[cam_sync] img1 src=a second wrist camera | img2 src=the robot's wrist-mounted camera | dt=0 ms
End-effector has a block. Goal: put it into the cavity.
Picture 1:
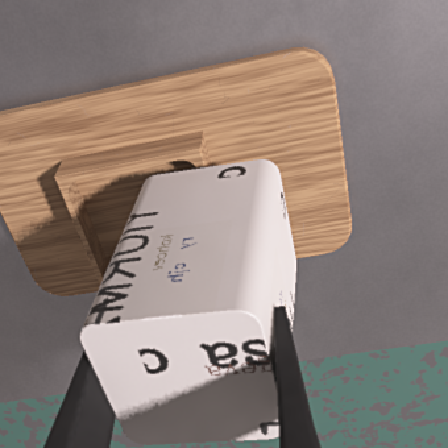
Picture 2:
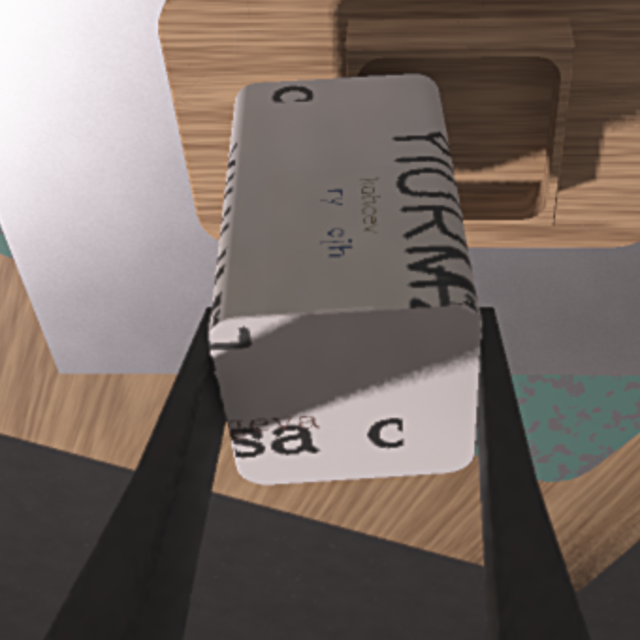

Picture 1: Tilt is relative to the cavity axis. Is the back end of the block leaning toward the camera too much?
No
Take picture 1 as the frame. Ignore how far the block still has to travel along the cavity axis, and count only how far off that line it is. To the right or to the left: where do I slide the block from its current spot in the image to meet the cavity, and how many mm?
To the left, 22.3 mm
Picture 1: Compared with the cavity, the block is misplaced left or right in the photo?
Right
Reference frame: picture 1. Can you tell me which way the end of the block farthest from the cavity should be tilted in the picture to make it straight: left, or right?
Right
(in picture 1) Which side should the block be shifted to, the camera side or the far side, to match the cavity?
The far side, 9.0 mm.
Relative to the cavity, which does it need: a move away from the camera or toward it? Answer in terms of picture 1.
away
